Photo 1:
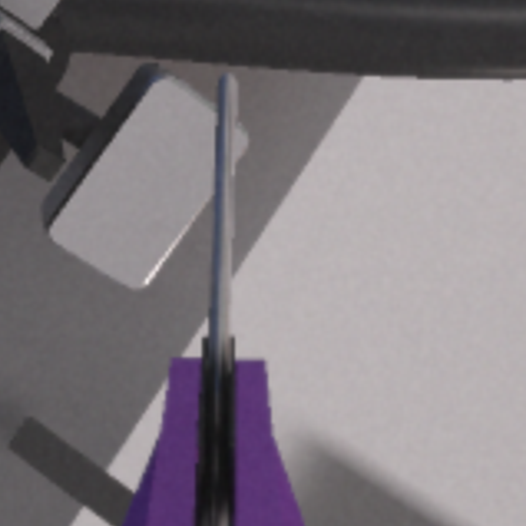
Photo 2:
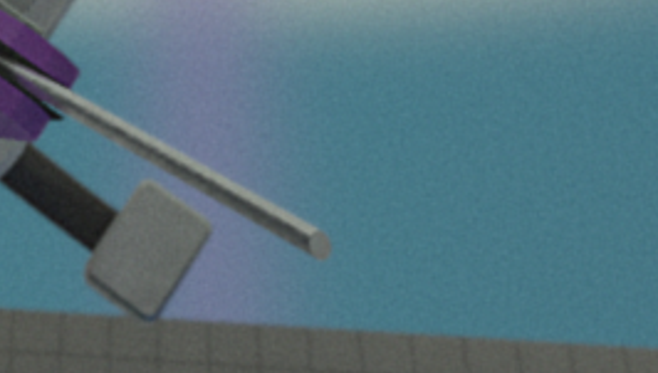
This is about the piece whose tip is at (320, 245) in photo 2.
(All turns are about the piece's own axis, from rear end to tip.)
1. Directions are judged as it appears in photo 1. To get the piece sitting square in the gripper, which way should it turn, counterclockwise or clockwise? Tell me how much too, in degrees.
clockwise, 0.2°
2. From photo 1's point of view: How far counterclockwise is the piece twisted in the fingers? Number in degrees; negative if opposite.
0.2
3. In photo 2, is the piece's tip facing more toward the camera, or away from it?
toward
